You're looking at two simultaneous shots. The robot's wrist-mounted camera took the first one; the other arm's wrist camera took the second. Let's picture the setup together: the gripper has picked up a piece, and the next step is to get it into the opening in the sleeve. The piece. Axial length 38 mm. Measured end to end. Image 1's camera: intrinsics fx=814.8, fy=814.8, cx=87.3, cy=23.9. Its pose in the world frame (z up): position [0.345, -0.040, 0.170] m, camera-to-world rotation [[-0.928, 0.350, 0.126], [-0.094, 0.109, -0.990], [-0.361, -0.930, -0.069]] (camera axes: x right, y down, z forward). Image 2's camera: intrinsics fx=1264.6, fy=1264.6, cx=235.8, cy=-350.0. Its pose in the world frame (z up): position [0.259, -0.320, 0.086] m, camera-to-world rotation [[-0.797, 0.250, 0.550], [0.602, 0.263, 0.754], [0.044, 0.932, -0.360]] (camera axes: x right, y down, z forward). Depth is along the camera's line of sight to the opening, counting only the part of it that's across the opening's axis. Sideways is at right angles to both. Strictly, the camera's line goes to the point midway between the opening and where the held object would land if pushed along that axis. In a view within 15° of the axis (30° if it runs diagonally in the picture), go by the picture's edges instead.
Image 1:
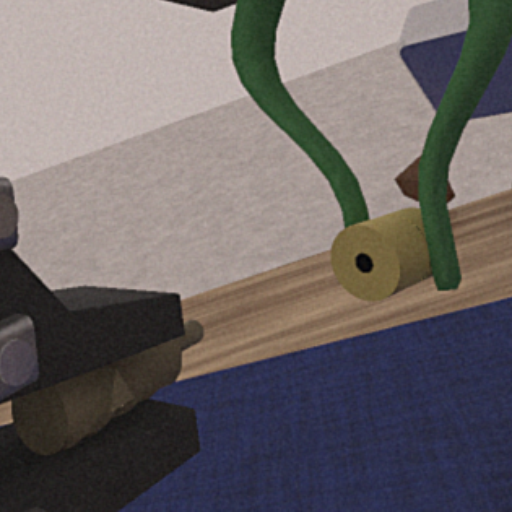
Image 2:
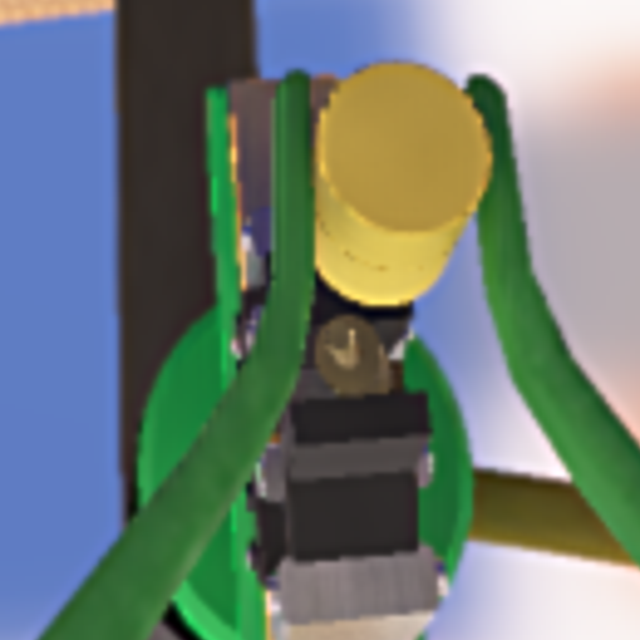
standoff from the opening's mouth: 53 mm
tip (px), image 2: [338, 336]
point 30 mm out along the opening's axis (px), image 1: [278, 297]
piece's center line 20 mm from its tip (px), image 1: [123, 370]
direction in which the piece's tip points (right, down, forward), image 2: [-0.18, -0.61, -0.77]
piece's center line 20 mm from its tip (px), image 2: [354, 363]
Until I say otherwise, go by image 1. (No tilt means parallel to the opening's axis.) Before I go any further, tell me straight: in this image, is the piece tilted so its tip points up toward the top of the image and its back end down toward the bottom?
Yes
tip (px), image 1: [194, 330]
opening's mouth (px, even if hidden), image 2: [377, 223]
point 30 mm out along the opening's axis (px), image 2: [353, 295]
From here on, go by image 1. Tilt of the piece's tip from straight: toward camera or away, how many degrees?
Away, 10°
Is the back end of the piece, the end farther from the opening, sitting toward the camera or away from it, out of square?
Toward the camera
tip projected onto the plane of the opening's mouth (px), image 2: [375, 223]
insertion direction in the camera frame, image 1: [0.73, 0.00, 0.68]
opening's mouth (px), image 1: [364, 263]
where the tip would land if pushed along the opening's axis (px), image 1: [363, 263]
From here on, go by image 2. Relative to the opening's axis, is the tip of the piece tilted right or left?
left
